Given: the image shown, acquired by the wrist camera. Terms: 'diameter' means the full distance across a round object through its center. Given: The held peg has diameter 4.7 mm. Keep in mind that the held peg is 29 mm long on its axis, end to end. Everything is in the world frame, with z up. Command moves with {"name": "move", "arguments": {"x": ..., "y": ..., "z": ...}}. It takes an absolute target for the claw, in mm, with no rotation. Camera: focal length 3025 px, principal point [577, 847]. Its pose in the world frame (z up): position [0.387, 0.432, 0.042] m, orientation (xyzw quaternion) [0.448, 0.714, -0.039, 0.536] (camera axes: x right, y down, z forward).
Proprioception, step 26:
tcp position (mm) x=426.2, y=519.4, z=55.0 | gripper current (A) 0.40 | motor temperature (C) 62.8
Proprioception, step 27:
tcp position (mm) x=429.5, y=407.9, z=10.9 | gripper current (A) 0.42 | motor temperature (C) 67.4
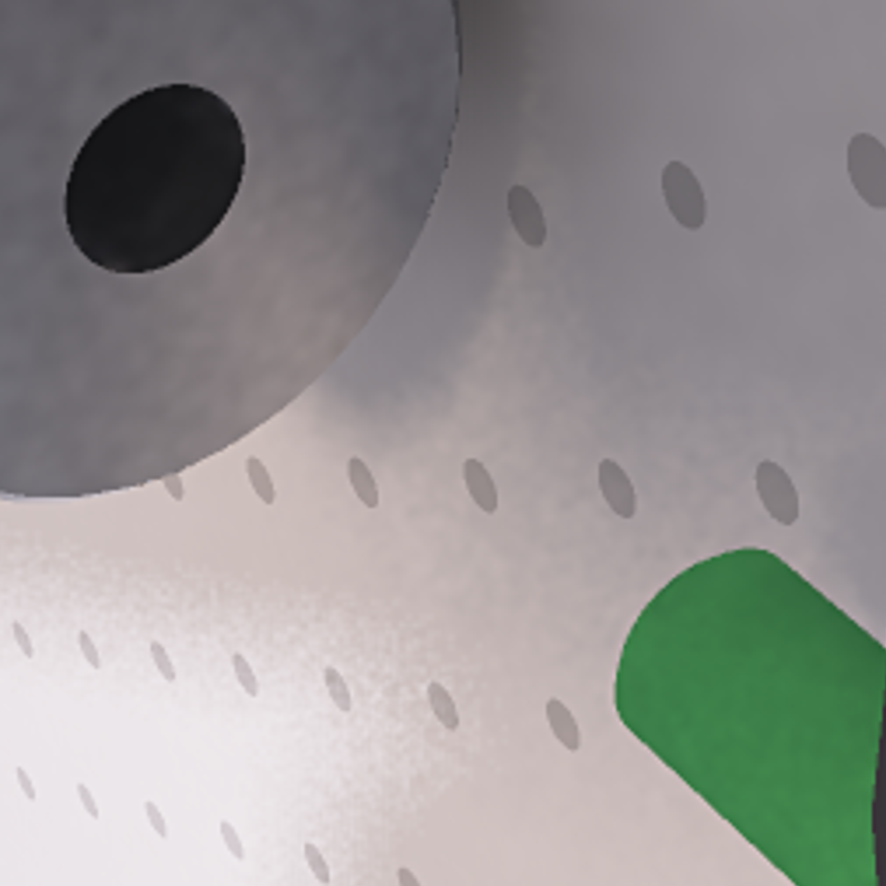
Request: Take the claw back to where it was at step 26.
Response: {"name": "move", "arguments": {"x": 426.2, "y": 519.4, "z": 55.0}}

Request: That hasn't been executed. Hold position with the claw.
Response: {"name": "move", "arguments": {"x": 429.5, "y": 407.9, "z": 10.9}}
